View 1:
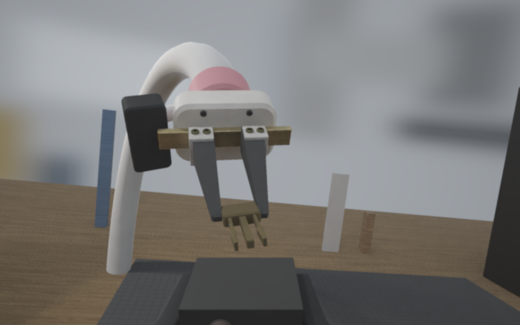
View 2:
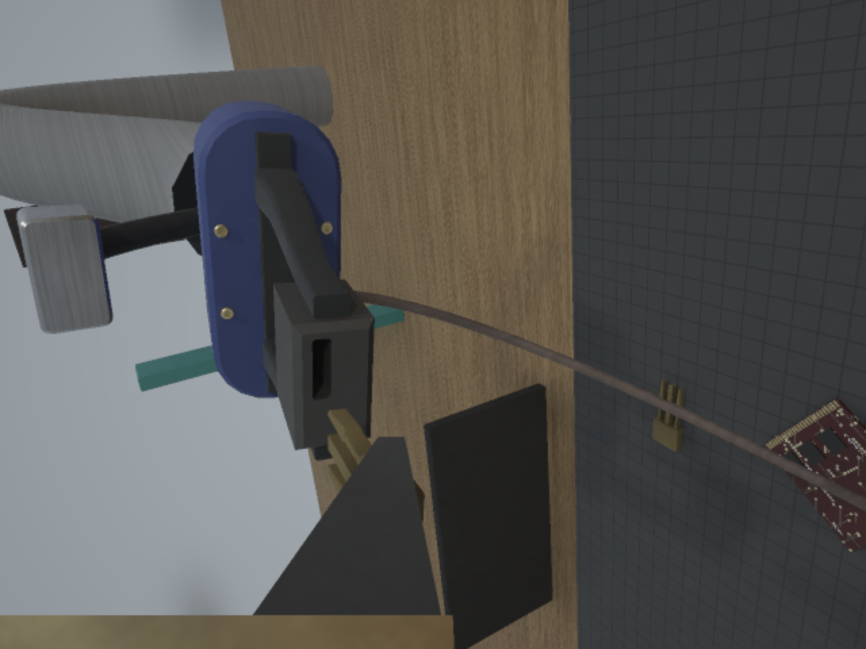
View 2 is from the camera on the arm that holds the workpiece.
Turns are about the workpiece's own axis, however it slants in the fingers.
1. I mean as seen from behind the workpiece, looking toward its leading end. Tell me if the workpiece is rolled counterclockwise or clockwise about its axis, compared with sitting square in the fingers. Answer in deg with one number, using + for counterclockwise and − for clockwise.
-4

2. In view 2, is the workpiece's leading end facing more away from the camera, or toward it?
away

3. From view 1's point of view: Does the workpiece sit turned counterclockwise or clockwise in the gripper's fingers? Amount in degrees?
counterclockwise, 4 deg

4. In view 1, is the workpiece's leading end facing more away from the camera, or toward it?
toward

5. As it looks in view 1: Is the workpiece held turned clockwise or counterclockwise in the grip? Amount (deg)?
counterclockwise, 4 deg
